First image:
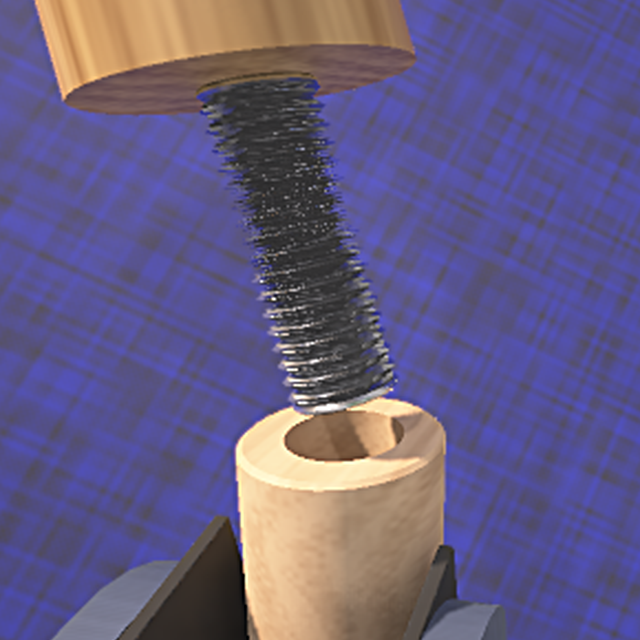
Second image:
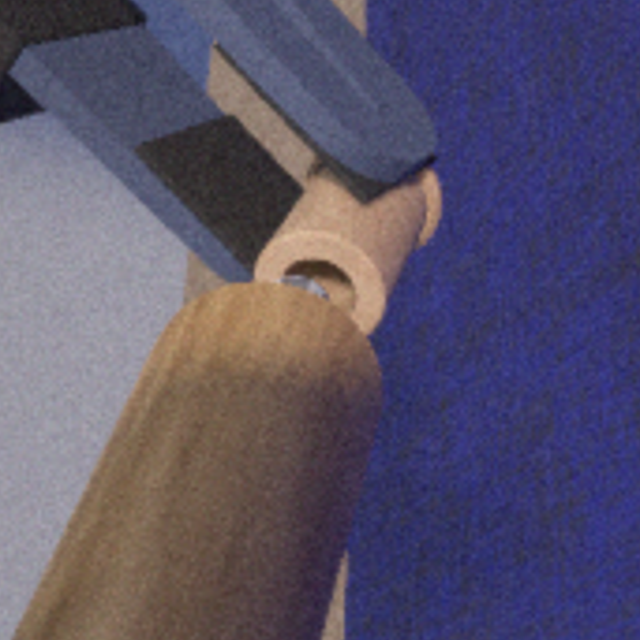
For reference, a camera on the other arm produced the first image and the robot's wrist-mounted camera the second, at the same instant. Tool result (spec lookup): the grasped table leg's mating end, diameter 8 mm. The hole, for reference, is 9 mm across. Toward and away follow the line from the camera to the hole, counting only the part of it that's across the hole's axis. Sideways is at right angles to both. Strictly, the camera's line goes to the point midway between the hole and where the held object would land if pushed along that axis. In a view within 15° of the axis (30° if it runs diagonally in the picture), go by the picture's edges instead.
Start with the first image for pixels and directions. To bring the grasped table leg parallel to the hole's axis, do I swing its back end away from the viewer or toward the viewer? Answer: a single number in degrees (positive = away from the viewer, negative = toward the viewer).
-8
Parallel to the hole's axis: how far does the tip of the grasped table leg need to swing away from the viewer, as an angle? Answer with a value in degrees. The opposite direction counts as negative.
+8
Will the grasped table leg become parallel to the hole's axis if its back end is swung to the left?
no
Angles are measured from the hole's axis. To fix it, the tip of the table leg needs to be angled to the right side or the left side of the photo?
It needs to be angled to the left side.
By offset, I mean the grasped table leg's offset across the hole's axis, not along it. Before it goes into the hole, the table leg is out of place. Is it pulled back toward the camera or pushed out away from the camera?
Pulled back
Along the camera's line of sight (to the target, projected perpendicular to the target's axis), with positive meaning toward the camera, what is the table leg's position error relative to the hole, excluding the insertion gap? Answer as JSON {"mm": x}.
{"mm": 1.3}
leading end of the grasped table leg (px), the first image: [347, 396]
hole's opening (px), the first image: [345, 434]
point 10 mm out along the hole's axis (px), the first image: [343, 313]
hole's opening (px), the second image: [318, 292]
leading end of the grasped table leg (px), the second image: [296, 307]
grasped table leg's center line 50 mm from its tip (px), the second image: [206, 551]
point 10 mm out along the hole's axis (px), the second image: [291, 339]
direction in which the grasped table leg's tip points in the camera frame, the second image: [-0.05, -0.31, 0.95]
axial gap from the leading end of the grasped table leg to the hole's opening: 3.8 mm
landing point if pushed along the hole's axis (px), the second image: [306, 290]
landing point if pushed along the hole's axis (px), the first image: [348, 441]
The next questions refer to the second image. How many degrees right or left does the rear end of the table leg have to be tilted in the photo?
4° left.
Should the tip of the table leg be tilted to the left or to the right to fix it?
The tip should be tilted to the right.
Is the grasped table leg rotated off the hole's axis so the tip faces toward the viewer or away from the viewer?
away
